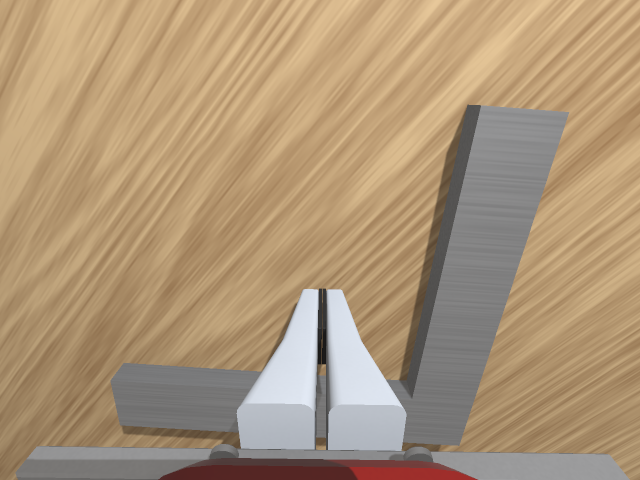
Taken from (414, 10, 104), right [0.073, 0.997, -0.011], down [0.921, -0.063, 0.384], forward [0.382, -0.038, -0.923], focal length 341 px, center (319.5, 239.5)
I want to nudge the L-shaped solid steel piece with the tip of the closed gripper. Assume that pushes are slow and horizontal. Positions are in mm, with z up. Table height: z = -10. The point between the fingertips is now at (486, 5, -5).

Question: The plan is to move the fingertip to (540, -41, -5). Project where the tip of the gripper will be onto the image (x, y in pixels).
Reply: (226, 413)

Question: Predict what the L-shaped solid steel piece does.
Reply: It slides, and turns counterclockwise by about 15° (seen from above).

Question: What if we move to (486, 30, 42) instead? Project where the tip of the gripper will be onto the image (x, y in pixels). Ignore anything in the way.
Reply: (421, 405)

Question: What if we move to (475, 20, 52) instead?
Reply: (390, 410)
